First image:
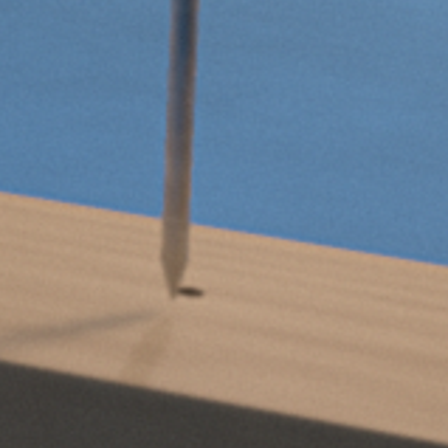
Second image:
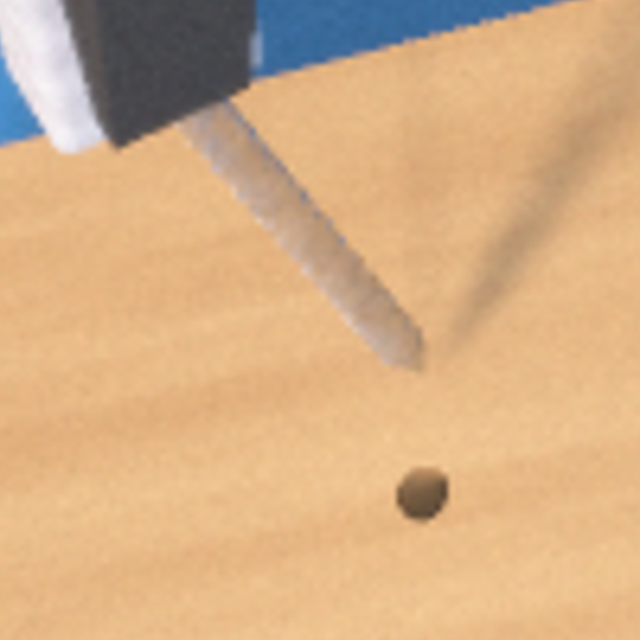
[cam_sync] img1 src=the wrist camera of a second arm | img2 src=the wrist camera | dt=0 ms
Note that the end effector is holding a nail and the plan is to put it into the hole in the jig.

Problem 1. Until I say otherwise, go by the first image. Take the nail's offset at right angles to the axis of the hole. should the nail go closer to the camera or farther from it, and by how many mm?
farther from the camera, 5.4 mm
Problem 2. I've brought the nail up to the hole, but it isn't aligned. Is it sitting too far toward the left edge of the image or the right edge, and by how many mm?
The left edge, 1.3 mm
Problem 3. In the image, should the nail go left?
No
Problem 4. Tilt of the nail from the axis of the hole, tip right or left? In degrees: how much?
6° right
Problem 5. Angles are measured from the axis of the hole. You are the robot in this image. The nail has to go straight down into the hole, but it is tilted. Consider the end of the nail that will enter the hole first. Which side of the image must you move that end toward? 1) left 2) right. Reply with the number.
1
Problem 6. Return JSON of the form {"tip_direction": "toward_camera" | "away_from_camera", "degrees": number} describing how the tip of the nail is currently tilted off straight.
{"tip_direction": "away_from_camera", "degrees": 2}
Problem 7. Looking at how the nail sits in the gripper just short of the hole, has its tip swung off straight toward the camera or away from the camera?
Its tip has swung 2° away from the camera.
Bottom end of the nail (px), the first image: [172, 299]
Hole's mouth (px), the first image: [189, 292]
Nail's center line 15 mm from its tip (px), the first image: [179, 129]
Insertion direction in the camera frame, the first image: [-0.09, 0.93, 0.35]
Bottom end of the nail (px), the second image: [422, 370]
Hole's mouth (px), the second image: [422, 493]
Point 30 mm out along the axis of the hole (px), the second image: [121, 285]
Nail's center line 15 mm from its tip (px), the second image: [316, 245]
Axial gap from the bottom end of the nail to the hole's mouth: 1.1 mm
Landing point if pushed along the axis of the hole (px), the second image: [431, 377]
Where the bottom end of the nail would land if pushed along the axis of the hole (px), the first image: [171, 310]
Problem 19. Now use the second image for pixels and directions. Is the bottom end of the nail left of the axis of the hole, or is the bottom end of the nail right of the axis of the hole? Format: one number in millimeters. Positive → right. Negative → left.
0.3
